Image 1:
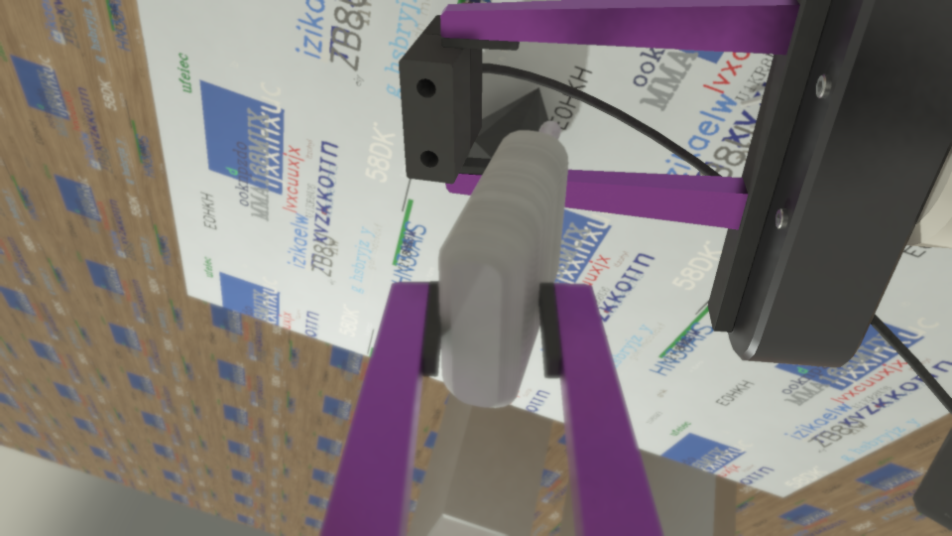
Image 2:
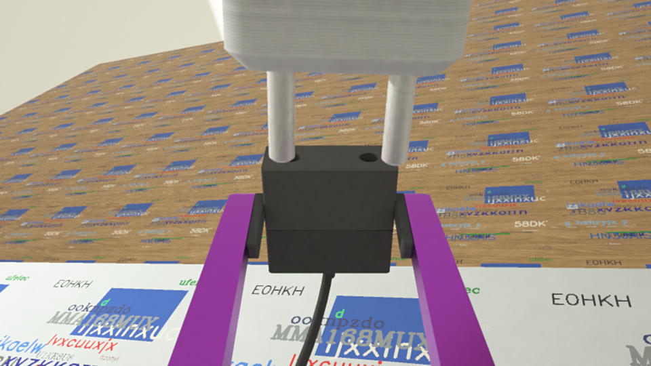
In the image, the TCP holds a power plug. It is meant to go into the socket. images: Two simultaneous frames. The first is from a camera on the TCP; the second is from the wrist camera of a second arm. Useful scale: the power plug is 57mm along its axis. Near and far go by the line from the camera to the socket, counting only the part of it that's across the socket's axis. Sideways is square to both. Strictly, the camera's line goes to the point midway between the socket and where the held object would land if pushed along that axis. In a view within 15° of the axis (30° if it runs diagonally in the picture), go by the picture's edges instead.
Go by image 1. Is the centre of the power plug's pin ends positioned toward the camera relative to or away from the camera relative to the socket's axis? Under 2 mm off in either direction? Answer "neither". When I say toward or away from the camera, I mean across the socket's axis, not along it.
Toward

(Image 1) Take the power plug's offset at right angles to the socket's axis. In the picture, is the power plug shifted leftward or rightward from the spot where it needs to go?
It's shifted rightward.

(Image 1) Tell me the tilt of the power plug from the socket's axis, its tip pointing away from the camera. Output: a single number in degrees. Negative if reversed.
1

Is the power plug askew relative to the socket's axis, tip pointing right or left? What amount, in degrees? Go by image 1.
Right, 3°

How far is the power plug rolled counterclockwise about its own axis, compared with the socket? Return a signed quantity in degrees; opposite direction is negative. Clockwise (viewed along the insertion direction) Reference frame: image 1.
0
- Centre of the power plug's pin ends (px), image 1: (548, 169)
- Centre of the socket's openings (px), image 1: (427, 124)
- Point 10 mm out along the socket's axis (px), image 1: (415, 144)
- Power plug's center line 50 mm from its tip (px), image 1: (487, 311)
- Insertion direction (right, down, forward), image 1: [0.23, -0.60, 0.76]
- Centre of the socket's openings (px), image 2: (329, 157)
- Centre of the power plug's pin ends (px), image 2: (338, 159)
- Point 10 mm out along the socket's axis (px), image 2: (329, 119)
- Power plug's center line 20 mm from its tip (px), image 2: (343, 39)
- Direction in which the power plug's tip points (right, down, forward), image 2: [-0.03, 0.88, 0.47]
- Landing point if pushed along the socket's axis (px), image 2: (337, 237)
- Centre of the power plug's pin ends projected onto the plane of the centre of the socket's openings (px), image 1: (559, 135)
